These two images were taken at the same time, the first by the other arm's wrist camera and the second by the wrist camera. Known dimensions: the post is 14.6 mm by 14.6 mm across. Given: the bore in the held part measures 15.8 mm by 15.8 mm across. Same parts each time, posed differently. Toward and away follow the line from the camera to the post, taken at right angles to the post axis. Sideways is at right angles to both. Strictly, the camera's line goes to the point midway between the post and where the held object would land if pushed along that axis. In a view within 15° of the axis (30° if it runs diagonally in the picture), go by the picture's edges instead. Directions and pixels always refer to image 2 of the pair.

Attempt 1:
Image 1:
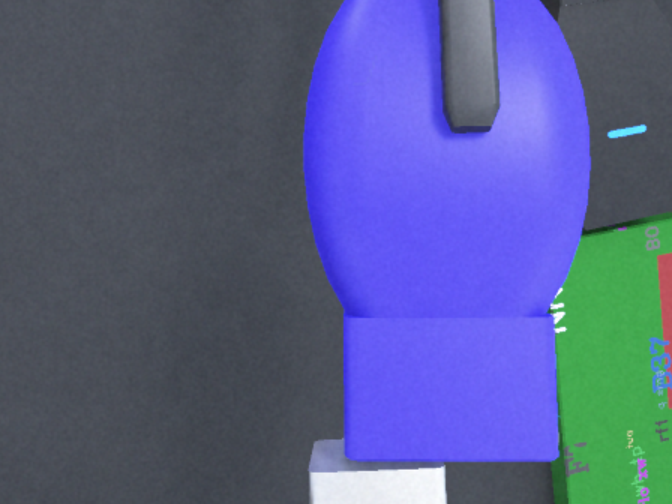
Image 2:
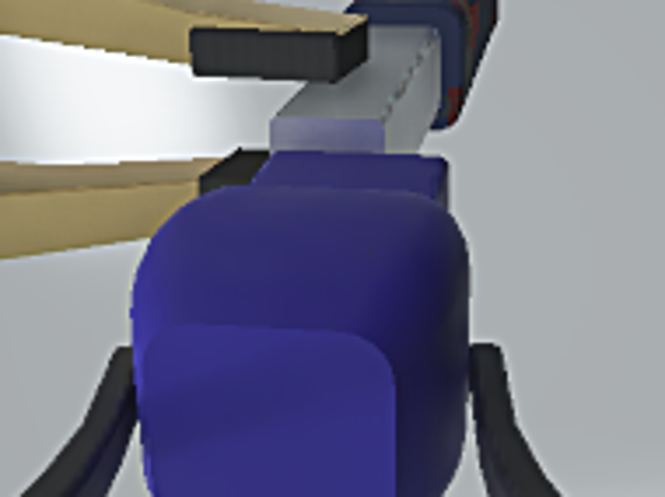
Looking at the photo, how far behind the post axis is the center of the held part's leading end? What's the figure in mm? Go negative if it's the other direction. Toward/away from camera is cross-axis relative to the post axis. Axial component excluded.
4.9

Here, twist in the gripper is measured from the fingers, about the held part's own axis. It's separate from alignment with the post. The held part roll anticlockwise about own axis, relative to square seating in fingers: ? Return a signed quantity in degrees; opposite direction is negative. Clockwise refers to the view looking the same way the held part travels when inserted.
0

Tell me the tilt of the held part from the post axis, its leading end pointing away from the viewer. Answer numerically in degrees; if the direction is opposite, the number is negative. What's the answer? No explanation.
-2

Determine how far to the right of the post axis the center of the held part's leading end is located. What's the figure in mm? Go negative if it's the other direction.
7.7
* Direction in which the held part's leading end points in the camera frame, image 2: [0.14, -0.37, 0.92]

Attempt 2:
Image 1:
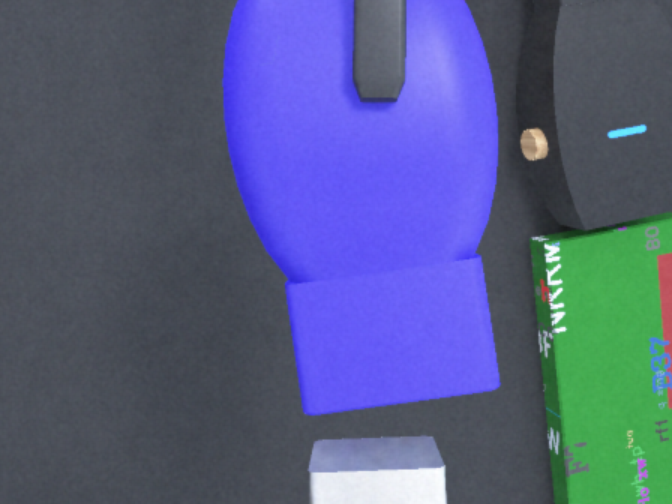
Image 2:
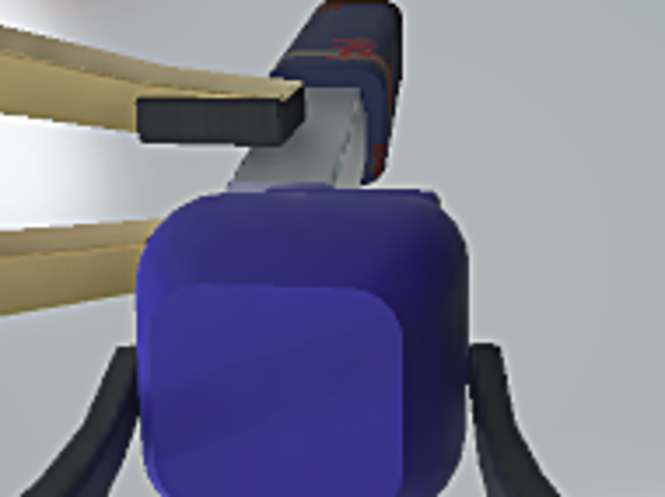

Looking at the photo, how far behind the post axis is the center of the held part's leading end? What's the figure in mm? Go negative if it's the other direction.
0.3

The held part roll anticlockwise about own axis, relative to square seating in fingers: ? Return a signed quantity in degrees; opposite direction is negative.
-1

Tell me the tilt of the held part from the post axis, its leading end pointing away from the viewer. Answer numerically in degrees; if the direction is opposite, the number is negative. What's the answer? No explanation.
4

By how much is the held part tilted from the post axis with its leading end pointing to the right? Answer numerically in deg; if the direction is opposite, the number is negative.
5

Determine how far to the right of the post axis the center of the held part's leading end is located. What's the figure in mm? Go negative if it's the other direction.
10.3
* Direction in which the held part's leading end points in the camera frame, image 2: [0.10, -0.22, 0.97]

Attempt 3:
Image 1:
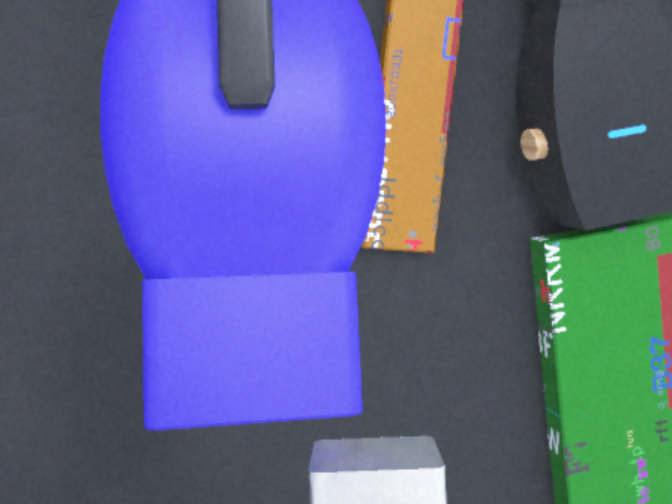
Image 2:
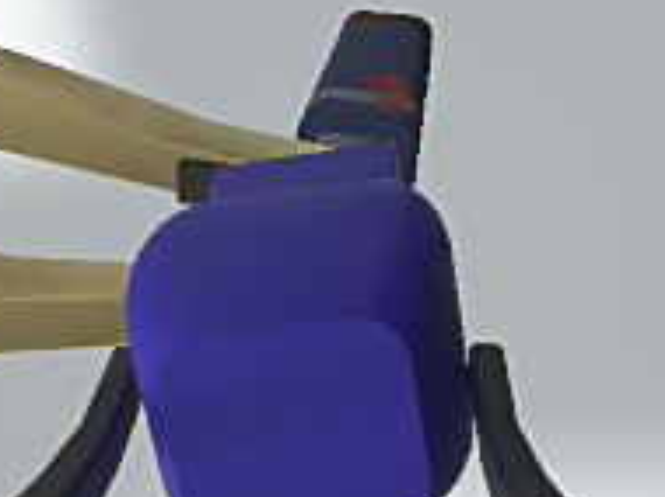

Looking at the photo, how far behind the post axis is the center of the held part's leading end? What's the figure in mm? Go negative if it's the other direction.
-14.4

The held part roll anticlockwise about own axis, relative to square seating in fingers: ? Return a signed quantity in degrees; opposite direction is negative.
8

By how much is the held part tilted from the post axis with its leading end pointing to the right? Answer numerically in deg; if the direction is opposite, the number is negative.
-3
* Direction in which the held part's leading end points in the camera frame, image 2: [-0.01, -0.37, 0.93]
